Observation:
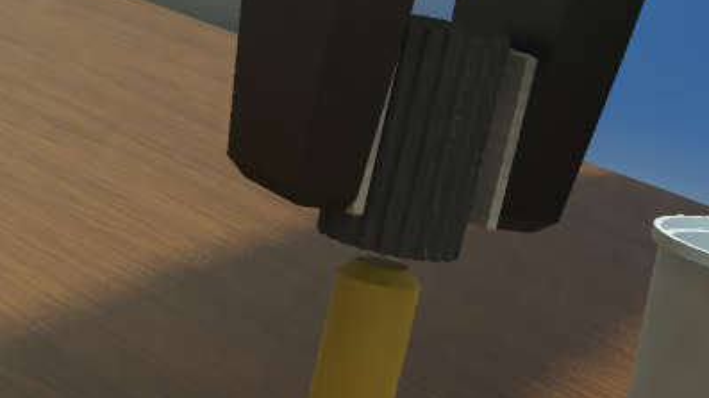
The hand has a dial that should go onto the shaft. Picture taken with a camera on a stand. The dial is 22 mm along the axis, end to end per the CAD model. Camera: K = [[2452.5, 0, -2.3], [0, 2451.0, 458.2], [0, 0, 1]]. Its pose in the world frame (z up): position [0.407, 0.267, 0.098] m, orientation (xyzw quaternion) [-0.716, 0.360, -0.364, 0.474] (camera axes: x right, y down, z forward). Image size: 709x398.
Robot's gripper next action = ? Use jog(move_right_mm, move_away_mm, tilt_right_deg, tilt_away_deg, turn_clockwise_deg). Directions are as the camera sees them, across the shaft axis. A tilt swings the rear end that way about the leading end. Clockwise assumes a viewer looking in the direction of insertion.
jog(0.0, 0.0, 0, 0, 0)
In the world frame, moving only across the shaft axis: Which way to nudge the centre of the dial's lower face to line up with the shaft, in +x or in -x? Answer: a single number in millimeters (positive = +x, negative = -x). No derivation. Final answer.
0.0
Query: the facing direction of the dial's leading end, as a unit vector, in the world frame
[0.00, 0.00, -1.00]
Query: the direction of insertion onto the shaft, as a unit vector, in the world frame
[0.00, 0.00, -1.00]
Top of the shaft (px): (382, 263)
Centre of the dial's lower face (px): (387, 242)
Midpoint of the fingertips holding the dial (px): (387, 205)
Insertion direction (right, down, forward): [-0.18, 0.94, 0.28]
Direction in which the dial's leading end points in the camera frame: [-0.18, 0.94, 0.28]
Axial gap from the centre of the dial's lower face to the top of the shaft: 2.1 mm
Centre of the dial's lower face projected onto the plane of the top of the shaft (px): (382, 263)
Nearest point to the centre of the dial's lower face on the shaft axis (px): (387, 242)
